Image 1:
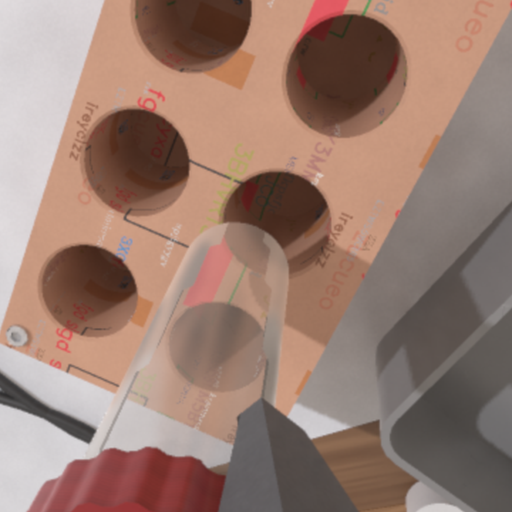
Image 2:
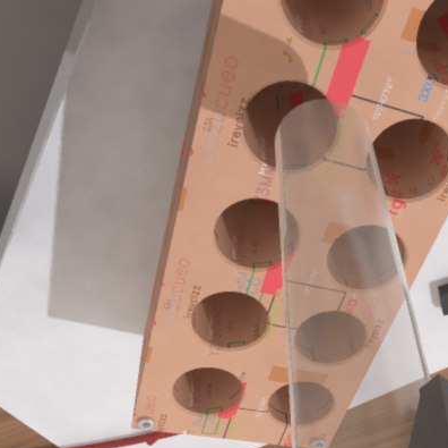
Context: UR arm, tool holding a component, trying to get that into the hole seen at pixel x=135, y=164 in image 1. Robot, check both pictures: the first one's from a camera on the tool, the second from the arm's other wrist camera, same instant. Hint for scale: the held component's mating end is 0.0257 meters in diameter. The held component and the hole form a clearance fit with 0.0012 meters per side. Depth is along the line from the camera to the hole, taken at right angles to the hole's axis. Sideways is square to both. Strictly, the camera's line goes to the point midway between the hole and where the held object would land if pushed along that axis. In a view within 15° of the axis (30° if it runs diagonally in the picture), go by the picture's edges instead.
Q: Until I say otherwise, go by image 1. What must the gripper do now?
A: Tilt the component's tail end 3 degrees away from the camera, pivoting on its tip. Move the component 35 mm left and 4 mm toward the camera. Then guide it straight in.

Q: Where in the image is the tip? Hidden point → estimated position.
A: (235, 273)

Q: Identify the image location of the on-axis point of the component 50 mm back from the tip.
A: (210, 356)

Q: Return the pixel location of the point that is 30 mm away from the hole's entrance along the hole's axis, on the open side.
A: (106, 196)

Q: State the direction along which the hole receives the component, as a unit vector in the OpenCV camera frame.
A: [0.20, -0.44, 0.88]

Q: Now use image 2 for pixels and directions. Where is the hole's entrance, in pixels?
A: (410, 162)

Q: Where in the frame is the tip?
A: (322, 142)

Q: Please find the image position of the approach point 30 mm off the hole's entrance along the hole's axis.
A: (431, 215)

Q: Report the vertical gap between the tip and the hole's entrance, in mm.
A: 21 mm

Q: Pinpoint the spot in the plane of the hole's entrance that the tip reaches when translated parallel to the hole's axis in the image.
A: (315, 108)

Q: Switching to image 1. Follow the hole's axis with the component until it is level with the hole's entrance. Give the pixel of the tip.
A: (244, 245)
